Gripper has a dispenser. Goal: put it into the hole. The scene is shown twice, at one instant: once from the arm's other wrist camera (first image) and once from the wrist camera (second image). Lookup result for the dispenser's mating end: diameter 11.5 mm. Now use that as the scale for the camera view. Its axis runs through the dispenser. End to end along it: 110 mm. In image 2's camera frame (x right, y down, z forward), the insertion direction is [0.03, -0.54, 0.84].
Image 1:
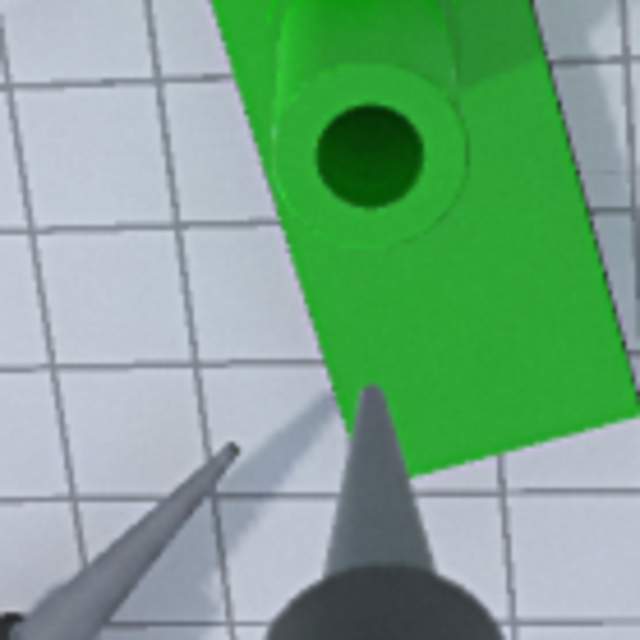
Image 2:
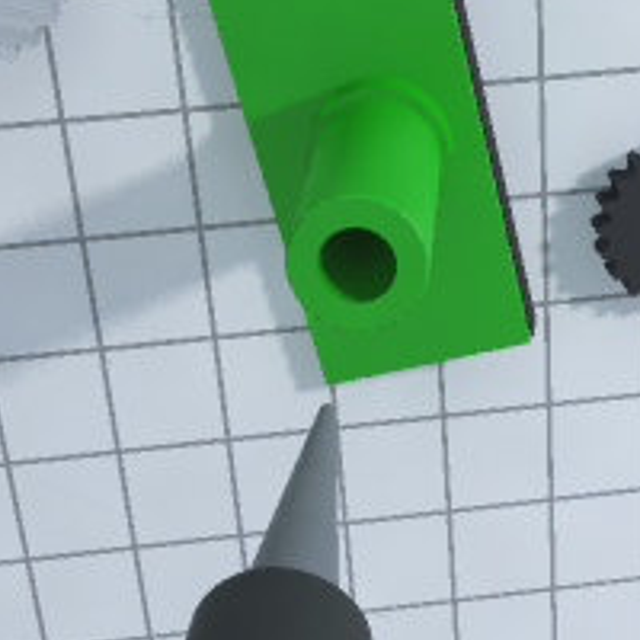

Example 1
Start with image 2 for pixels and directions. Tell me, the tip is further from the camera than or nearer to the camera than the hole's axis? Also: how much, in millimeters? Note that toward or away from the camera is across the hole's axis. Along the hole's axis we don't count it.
4.5 mm nearer
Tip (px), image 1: (372, 396)
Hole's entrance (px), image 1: (370, 156)
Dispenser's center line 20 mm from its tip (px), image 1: (376, 488)
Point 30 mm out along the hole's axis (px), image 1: (375, 240)
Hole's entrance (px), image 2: (357, 265)
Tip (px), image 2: (327, 412)
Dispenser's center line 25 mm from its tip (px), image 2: (308, 510)
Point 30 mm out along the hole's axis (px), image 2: (341, 343)
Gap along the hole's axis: 60.9 mm
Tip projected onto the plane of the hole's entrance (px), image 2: (362, 239)
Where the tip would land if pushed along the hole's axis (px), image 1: (363, 193)
